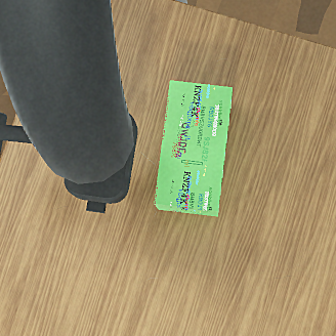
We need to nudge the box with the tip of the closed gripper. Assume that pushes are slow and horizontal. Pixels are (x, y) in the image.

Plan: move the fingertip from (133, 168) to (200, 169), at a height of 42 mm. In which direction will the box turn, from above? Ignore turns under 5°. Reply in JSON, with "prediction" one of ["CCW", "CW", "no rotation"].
{"prediction": "CCW"}
